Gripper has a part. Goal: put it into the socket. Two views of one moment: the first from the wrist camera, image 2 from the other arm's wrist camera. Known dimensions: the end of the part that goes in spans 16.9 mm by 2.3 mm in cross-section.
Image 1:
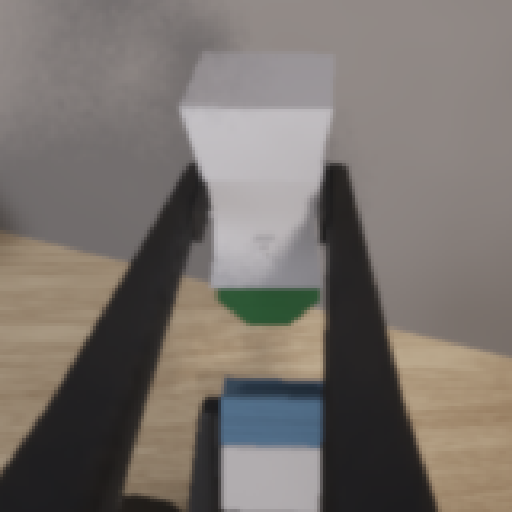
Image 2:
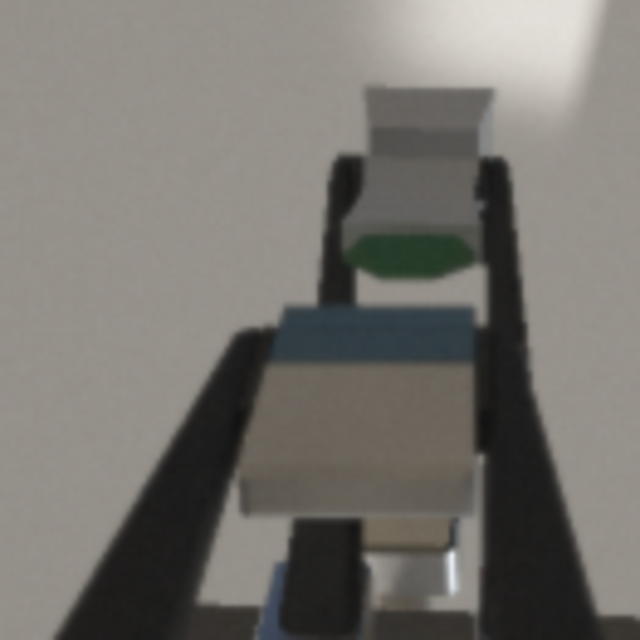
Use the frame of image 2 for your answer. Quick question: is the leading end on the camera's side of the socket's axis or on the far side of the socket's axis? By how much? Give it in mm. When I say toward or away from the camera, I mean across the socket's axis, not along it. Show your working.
Leading end at (405, 277), socket at (380, 326)
Gap along the axis ≈ 17.1 mm
Pushed straight in, it lands at (397, 352)
Its miss has a component of 23.5 px away from the camera
Scale that way ≈ 7.89 px/mm
Offset = 23.5 / 7.89 = 3.0 mm
=> Far side, 3.0 mm
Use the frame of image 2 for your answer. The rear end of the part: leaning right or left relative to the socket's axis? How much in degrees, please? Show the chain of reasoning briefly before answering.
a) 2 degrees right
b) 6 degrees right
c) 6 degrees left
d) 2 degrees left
Leading end at (405, 277)
30 mm back along its center line: (422, 183)
If it were straight, that would be at (417, 178)
The difference has a component of 5.5 px right
At about 6.86 px/mm, that's 5.5 / 6.86 = 0.8 mm
Its rear end leans asin(0.8 / 30) = 2° that way, so its leading end points left
=> a
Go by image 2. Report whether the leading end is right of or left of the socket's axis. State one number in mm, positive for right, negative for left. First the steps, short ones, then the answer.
Leading end at (405, 277), socket at (380, 326)
Gap along the axis ≈ 17.1 mm
Pushed straight in, it lands at (397, 352)
Its miss has a component of 19.8 px right
Scale that way ≈ 9.16 px/mm
Offset = 19.8 / 9.16 = 2.2 mm
=> 2.2
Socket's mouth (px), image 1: (280, 388)
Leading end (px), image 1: (269, 324)
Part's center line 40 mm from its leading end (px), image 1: (263, 112)
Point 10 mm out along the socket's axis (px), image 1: (281, 344)
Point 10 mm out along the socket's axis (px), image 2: (387, 282)
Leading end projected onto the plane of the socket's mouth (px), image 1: (269, 402)
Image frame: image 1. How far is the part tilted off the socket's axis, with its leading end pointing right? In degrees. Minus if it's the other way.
1
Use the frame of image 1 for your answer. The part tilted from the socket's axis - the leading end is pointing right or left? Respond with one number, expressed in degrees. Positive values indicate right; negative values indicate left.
1
